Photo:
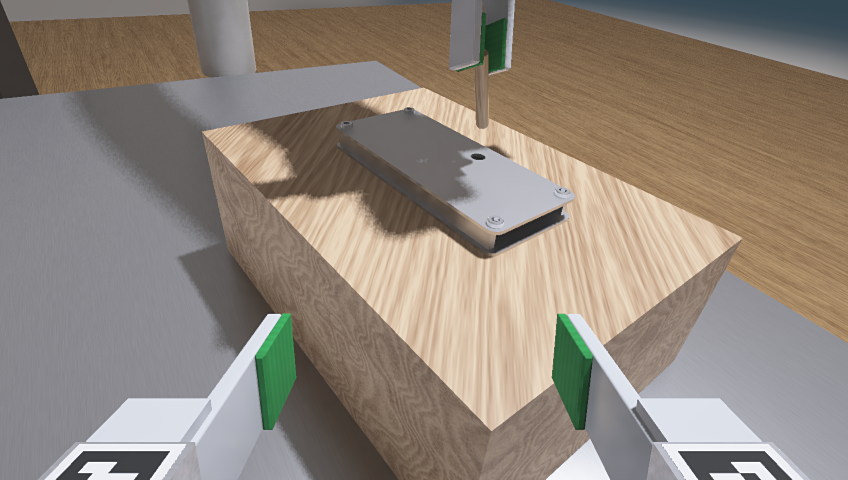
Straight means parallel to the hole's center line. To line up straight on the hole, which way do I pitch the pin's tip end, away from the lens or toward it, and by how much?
Toward the lens, 17°
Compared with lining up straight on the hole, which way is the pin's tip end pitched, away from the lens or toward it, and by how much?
Away from the lens, 17°
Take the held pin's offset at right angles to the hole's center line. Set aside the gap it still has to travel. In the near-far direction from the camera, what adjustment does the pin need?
Move it farther from the camera.
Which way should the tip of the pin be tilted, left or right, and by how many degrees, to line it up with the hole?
Left, 7 degrees
